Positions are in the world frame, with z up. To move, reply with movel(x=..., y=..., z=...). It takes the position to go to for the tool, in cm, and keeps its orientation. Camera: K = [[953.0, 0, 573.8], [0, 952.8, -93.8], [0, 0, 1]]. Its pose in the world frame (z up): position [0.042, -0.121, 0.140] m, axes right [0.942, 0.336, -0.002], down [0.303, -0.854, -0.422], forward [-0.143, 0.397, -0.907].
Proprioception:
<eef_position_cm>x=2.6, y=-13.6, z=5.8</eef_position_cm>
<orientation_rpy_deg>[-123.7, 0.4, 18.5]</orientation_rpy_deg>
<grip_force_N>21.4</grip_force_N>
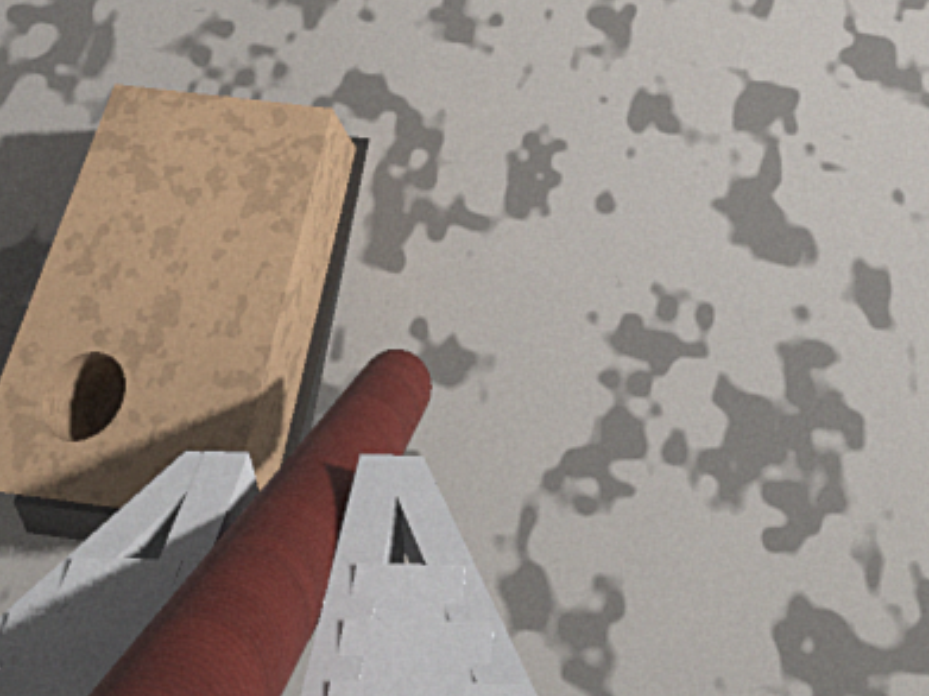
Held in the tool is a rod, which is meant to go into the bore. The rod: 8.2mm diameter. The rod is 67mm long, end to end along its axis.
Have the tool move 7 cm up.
movel(x=2.6, y=-13.6, z=12.8)

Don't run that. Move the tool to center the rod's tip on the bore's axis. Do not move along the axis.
movel(x=-0.7, y=-14.8, z=5.9)

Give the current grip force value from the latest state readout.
21.4 N
